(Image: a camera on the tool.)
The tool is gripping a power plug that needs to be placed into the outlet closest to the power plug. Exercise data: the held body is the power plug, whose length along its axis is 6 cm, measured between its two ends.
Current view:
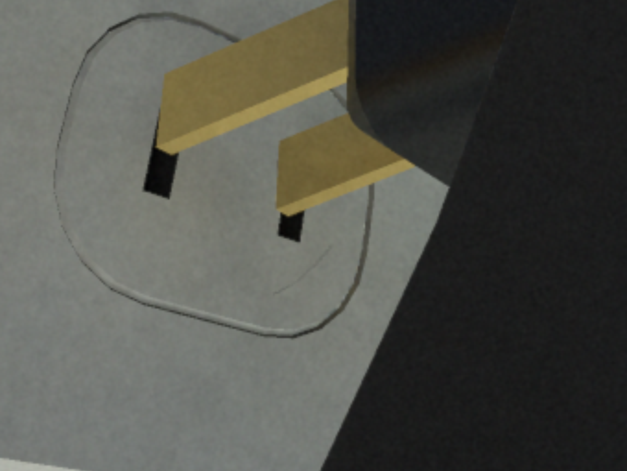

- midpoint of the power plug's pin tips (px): (224, 148)
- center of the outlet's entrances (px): (232, 175)
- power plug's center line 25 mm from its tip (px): (498, 36)
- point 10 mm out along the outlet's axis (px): (316, 147)
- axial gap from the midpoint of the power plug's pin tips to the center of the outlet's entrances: 4 mm
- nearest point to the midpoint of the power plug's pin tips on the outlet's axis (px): (267, 164)
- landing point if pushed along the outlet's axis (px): (189, 161)
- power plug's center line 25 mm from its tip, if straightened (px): (460, 66)
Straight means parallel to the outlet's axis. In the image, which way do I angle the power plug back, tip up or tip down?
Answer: Tip up
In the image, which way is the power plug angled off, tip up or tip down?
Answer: Tip down
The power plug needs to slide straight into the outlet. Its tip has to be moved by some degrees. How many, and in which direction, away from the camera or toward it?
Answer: 14 degrees, away from the camera.
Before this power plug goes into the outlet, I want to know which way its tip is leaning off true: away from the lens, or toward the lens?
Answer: Toward the lens
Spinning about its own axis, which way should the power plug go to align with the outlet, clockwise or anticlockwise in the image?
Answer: It should go anticlockwise.
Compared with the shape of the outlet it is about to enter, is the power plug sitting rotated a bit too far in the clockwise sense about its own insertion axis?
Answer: Yes
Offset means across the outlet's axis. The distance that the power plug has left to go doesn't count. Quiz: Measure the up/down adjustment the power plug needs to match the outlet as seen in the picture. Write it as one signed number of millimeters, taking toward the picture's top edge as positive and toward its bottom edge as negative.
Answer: -2 mm
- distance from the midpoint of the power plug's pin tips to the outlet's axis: 4 mm
